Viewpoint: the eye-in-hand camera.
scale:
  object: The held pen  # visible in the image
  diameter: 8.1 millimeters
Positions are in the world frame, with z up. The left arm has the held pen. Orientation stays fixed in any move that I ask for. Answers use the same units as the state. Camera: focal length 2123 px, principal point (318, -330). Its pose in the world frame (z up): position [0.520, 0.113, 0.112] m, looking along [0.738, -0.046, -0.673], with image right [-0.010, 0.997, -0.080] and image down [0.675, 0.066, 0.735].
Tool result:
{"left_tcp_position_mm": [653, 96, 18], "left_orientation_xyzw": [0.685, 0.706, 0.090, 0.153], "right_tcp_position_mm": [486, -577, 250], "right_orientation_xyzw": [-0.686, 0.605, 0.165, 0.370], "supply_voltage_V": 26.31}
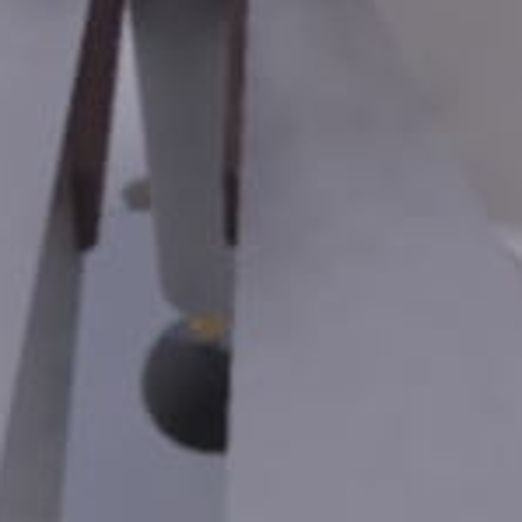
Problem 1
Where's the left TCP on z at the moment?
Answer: 18 mm
